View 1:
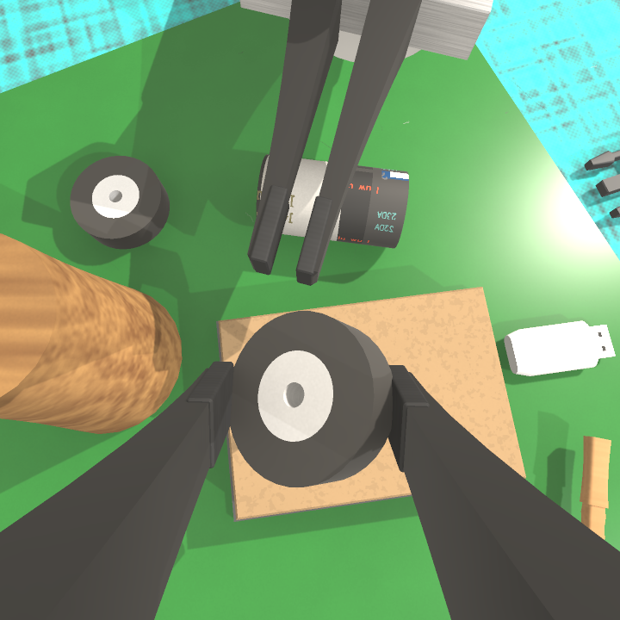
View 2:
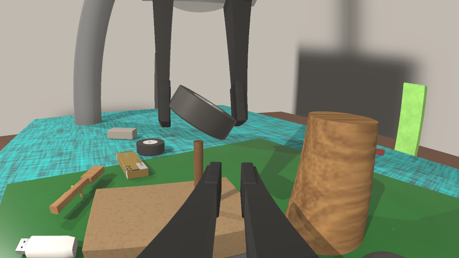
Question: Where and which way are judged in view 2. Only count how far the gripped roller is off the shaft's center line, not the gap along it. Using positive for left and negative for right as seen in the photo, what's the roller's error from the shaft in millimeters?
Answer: +1.2 mm

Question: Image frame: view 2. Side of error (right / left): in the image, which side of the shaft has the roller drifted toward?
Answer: Left

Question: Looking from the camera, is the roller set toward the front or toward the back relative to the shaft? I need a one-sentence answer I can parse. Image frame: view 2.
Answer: It is set toward the back.

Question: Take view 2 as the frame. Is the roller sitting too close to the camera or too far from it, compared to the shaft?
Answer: Too far

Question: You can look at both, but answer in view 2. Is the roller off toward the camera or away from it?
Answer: away

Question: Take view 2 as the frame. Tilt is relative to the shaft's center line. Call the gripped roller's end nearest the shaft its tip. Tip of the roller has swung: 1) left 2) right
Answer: 1

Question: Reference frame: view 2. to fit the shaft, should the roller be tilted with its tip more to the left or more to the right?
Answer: right
